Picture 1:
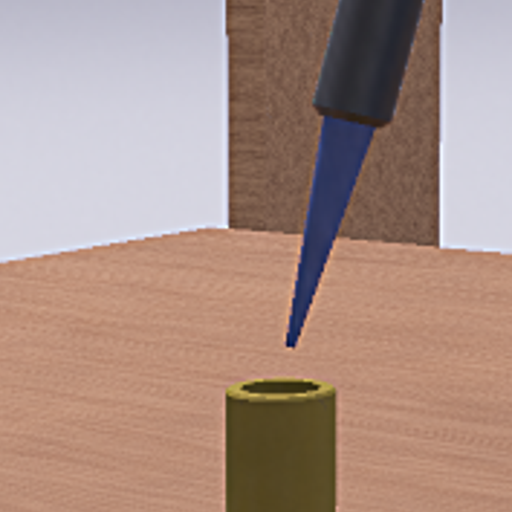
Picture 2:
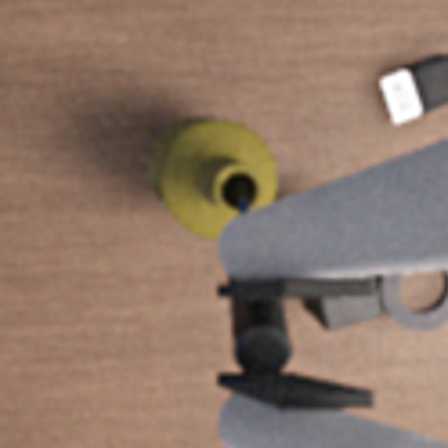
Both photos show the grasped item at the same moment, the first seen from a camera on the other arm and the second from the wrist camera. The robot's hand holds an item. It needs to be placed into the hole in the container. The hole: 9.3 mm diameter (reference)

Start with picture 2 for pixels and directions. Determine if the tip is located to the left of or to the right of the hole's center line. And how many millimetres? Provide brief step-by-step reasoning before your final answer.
Tip at (242, 199), hole at (239, 190)
Gap along the axis ≈ 4.6 mm
Pushed straight in, it lands at (238, 197)
Its miss has a component of 0.5 px left
Scale that way ≈ 4.19 px/mm
Offset = 0.5 / 4.19 = 0.1 mm
Final answer: Left, 0.1 mm
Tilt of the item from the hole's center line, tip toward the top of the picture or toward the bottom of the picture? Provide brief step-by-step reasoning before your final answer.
Tip at (242, 199)
50 mm back along its center line: (255, 296)
If it were straight, that would be at (292, 229)
The difference has a component of 68.4 px toward the bottom of the picture
At about 5.58 px/mm, that's 68.4 / 5.58 = 12.3 mm
Its rear end leans asin(12.3 / 50) = 14° that way, so its tip points toward the top of the picture
Final answer: Up
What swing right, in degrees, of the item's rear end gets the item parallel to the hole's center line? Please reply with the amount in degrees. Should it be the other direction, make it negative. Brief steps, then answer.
Tip at (242, 199)
50 mm back along its center line: (255, 296)
If it were straight, that would be at (292, 229)
The difference has a component of 33.6 px left
At about 5.56 px/mm, that's 33.6 / 5.56 = 6.0 mm
Its rear end leans asin(6.0 / 50) = 7° that way, so its tip points right
Final answer: 7
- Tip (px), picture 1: (290, 347)
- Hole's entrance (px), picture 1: (280, 387)
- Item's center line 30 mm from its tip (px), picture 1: (357, 92)
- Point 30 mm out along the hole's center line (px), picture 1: (279, 129)
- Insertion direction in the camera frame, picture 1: [0.05, 0.97, 0.25]
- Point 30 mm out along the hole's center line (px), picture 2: (264, 205)
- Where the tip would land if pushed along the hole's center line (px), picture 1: (290, 385)
